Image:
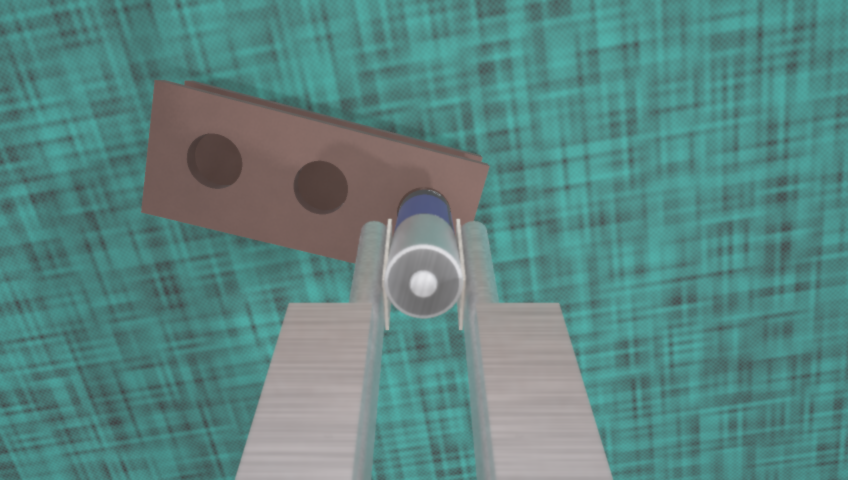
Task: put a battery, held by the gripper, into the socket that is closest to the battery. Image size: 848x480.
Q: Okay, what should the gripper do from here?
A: It's lined up and straight, so slide it straight in.
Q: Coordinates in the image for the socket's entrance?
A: (423, 213)
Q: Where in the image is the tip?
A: (424, 215)
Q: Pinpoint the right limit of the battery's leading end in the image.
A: (450, 215)
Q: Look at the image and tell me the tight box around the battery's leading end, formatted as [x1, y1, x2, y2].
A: [398, 189, 450, 239]
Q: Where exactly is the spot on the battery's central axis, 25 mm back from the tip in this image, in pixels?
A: (424, 234)
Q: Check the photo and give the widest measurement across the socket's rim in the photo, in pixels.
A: 54 px
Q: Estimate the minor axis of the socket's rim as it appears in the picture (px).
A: 52 px
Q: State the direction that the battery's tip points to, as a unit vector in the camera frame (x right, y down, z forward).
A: [0.01, -0.29, 0.96]
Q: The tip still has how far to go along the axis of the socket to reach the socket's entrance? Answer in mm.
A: Unclear when looking along the axis: about 0 to 12 mm. A side view would settle it.
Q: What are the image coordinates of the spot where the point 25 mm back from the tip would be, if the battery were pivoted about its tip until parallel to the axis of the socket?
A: (424, 234)
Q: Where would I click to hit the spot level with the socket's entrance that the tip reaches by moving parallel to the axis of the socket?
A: (424, 213)
